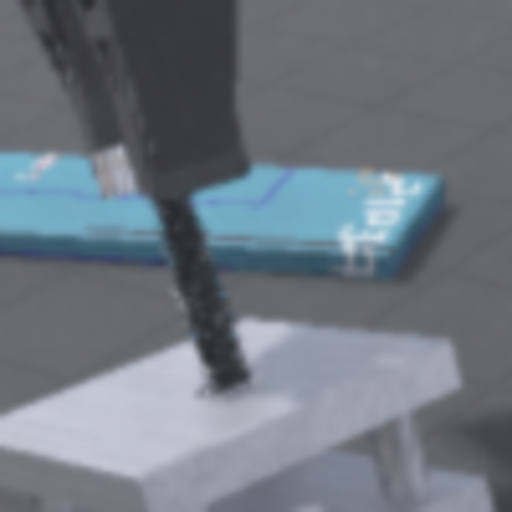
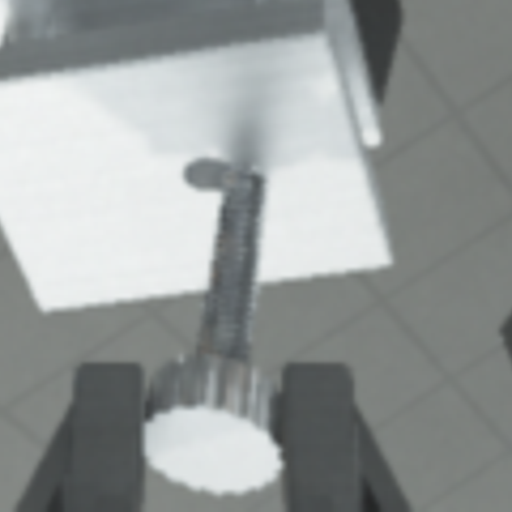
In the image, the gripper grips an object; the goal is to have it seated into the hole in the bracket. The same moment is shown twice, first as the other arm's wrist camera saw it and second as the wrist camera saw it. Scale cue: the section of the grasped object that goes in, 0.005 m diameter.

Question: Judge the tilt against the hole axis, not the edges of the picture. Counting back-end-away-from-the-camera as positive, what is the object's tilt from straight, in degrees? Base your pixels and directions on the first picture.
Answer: 6.6 degrees
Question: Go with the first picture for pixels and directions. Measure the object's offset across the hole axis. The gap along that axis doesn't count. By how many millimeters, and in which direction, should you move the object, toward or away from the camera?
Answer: 4 mm away from the camera
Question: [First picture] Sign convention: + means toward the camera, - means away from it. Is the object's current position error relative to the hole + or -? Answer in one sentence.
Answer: The error is +.
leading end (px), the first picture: [231, 389]
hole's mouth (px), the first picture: [222, 387]
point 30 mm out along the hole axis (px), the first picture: [139, 90]
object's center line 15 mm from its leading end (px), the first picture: [184, 240]
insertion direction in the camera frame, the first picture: [0.23, 0.95, 0.19]
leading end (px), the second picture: [246, 180]
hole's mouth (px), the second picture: [207, 174]
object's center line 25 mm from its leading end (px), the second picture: [210, 447]
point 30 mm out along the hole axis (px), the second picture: [197, 509]
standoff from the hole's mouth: 0 mm
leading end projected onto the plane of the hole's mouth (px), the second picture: [246, 176]
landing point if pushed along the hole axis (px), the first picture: [233, 393]
